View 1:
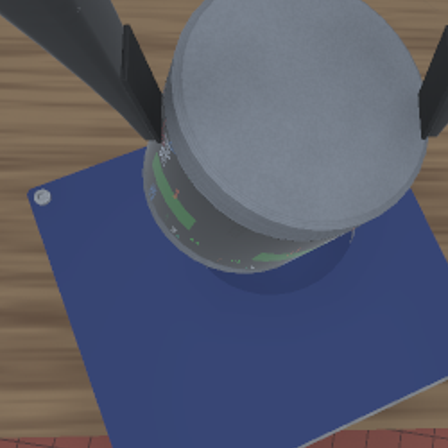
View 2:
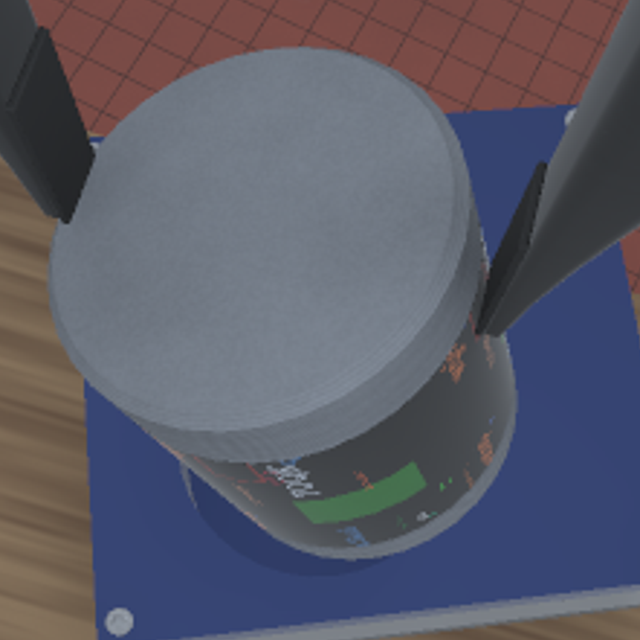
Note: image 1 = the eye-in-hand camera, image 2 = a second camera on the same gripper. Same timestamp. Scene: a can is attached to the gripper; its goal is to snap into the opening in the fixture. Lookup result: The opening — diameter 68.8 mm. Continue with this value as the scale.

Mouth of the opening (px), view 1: x=272, y=209
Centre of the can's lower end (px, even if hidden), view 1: x=240, y=181
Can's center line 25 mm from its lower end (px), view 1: x=260, y=158
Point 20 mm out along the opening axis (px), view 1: x=269, y=194
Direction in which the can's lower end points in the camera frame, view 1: [-0.39, 0.20, 0.90]
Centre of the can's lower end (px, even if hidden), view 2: x=363, y=411
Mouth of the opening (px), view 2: x=318, y=436
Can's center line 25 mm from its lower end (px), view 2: x=332, y=360
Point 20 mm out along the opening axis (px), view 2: x=320, y=413
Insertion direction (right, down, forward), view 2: [-0.07, 0.26, 0.96]
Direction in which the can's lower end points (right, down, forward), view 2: [0.24, 0.37, 0.90]
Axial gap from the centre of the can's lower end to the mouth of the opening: 3.29 cm
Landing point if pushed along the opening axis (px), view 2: x=354, y=449
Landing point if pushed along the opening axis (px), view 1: x=248, y=208

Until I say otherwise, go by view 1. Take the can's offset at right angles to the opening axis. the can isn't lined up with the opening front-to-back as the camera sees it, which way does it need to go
forward, toward the camera

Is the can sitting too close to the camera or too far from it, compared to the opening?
Too far

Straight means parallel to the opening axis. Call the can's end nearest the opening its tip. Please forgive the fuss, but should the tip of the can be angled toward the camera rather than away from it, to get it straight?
Yes

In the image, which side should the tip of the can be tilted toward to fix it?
Right

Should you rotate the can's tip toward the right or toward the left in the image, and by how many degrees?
Toward the right, 18°
